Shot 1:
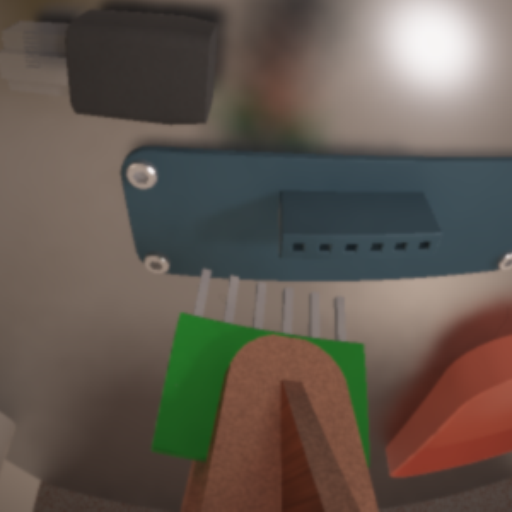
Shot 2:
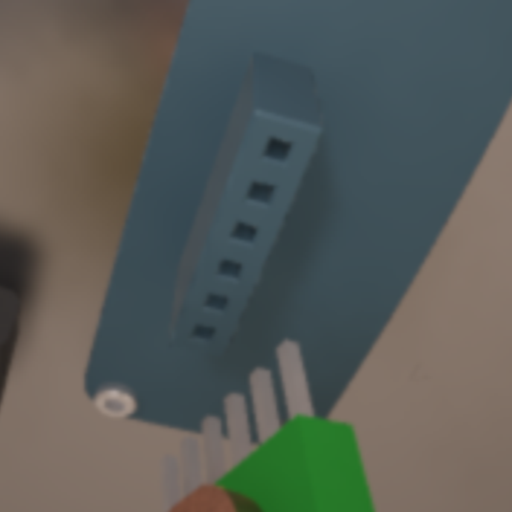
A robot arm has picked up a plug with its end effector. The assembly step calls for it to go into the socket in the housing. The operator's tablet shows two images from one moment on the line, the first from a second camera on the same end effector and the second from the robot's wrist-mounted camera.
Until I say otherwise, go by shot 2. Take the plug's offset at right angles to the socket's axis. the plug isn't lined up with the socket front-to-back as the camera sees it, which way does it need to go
forward, toward the camera
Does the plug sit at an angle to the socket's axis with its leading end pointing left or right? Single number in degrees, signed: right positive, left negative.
-7
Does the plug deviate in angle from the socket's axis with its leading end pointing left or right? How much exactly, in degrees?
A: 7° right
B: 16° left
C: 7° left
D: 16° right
C
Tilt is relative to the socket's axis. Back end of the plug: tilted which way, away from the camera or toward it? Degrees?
Away from the camera, 5°
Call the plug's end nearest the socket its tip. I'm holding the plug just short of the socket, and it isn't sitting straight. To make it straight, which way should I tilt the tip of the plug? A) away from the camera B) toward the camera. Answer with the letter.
A
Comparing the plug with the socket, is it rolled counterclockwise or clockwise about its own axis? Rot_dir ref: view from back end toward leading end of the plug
clockwise
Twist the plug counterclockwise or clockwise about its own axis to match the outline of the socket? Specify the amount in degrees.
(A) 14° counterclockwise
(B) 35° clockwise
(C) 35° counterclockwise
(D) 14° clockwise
A
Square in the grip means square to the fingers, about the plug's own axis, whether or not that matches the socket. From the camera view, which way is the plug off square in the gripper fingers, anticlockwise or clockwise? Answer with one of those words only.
anticlockwise
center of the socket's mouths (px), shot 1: (363, 248)
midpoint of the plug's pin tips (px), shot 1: (274, 286)
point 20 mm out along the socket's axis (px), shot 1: (383, 334)
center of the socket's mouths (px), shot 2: (237, 253)
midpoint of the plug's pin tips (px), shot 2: (222, 409)
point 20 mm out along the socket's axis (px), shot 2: (233, 409)
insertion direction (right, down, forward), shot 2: [0.00, -0.43, 0.90]
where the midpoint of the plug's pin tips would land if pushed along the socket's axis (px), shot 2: (224, 364)
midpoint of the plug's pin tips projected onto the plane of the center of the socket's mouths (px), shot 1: (274, 260)
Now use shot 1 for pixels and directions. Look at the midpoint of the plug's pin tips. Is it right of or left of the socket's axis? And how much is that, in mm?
17.3 mm left
